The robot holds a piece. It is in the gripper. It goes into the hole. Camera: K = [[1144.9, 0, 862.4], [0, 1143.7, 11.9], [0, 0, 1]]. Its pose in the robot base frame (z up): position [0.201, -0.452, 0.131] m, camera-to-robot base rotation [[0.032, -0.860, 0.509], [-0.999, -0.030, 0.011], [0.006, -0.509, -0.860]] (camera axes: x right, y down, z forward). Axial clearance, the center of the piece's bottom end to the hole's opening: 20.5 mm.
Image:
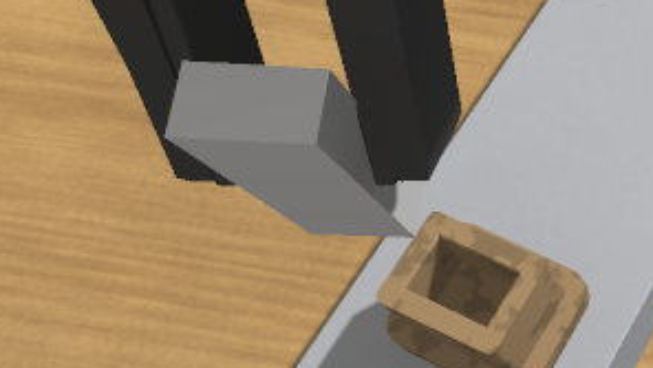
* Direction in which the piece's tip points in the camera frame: [-0.17, 0.36, 0.92]
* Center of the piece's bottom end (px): (368, 207)
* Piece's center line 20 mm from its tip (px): (298, 146)
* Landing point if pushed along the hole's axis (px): (445, 283)

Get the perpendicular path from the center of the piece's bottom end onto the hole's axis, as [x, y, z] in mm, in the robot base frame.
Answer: [0.4, -1.5, 0.0]

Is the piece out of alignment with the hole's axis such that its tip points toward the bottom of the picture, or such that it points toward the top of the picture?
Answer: Up

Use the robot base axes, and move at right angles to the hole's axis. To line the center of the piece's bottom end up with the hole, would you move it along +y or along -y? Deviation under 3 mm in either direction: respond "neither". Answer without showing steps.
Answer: neither

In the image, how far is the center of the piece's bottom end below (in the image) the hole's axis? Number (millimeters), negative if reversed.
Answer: 0.3

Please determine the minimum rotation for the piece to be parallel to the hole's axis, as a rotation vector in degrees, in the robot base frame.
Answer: [-10, 9, 0]

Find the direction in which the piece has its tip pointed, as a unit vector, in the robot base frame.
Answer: [0.15, 0.17, -0.97]

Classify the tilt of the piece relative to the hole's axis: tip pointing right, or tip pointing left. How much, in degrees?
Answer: Left, 9°

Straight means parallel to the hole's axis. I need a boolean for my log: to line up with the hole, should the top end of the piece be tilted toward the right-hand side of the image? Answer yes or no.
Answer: no
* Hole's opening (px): (461, 280)
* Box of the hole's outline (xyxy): [404, 236, 518, 326]

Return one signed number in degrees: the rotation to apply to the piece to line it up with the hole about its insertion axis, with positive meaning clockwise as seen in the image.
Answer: 24

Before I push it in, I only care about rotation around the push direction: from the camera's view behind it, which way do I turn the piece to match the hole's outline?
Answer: Clockwise
